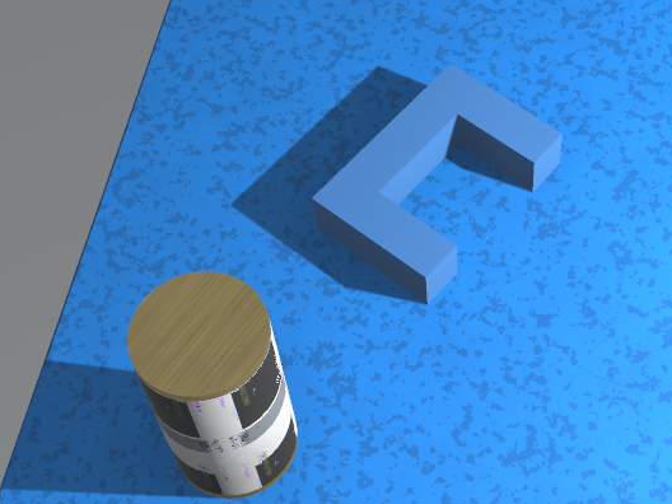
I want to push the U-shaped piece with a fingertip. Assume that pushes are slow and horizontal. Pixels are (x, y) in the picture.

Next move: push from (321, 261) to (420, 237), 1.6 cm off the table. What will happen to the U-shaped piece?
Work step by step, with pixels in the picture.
In the picture, it goes mostly right.
The center of mass is at (428, 173).
The push's line passes below the center of mass.
Pushing right, below the center of mass, turns it counterclockwise.
Answer: It slides, and turns counterclockwise by about 20° (seen from above).
